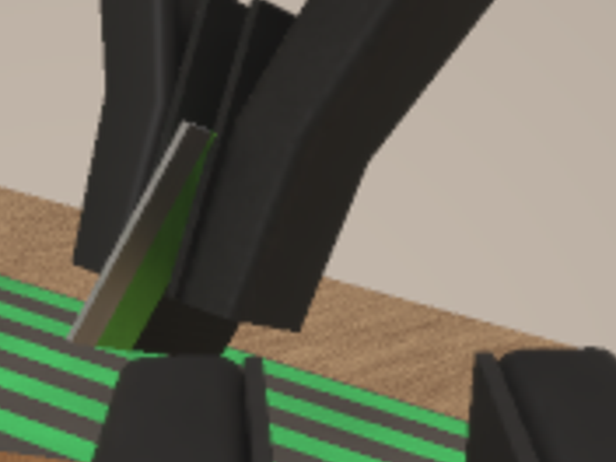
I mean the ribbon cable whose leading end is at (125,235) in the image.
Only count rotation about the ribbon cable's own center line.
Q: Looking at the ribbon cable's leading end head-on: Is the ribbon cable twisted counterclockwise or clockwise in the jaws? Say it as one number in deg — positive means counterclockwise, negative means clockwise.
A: -16
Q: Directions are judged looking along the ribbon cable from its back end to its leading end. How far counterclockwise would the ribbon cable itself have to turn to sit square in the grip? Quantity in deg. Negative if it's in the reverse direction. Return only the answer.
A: -16
